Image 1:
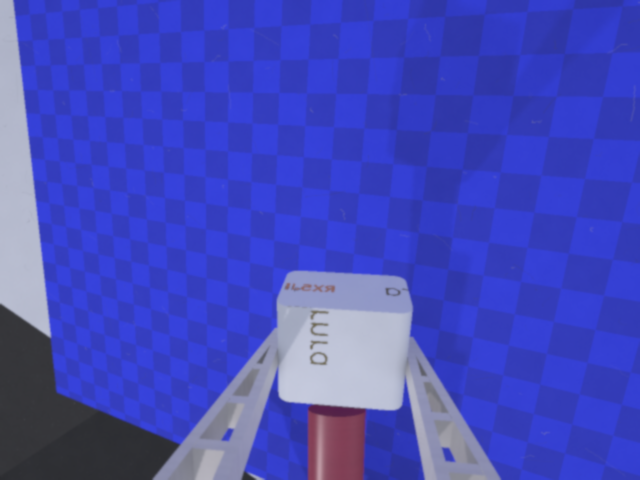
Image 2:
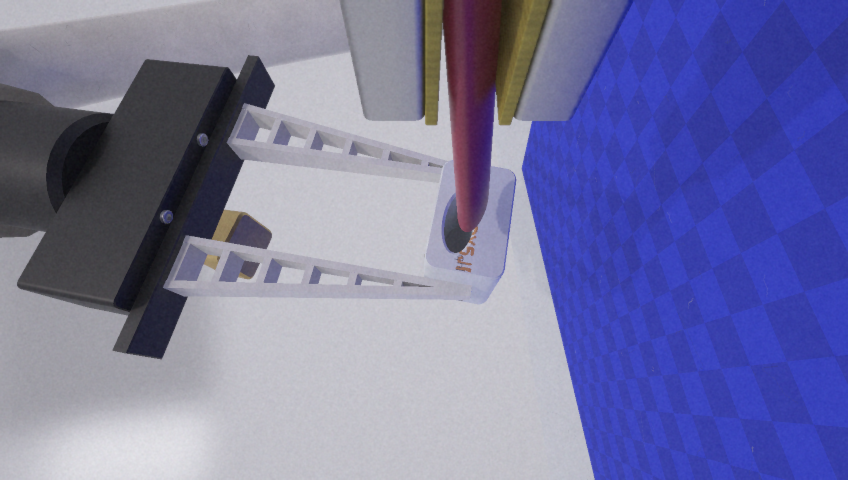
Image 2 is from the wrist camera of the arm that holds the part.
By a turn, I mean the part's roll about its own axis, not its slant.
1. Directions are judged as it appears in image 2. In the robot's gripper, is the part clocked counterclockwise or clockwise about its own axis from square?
Clockwise
